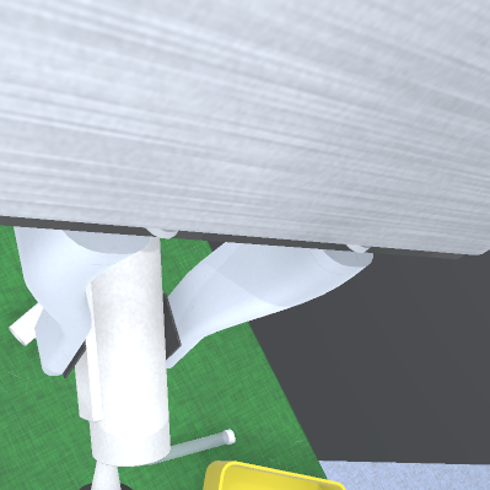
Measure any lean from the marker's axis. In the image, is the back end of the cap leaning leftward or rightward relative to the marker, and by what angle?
Leftward, 6°

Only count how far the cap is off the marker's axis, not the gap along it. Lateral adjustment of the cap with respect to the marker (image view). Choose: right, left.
Left

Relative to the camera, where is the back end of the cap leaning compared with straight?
Toward the camera

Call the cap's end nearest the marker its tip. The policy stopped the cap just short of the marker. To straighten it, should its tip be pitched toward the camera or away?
Its tip should be pitched toward the camera.

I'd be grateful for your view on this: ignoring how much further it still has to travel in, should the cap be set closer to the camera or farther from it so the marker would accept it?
closer

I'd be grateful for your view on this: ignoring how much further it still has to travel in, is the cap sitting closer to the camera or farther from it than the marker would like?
farther
